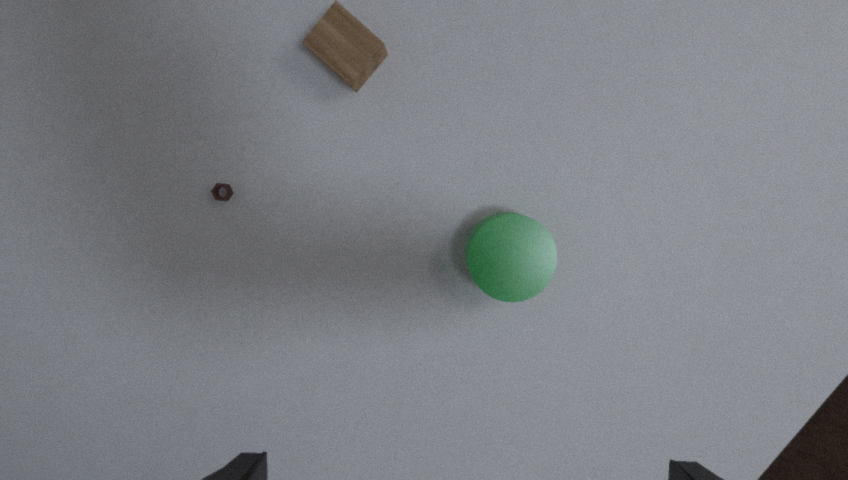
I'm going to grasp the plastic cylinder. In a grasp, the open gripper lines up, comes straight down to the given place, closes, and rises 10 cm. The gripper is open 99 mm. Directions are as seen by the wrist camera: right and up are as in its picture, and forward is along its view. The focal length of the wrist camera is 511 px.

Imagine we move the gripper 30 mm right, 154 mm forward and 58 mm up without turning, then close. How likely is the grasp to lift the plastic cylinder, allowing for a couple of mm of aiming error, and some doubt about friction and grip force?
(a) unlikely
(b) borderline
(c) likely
c
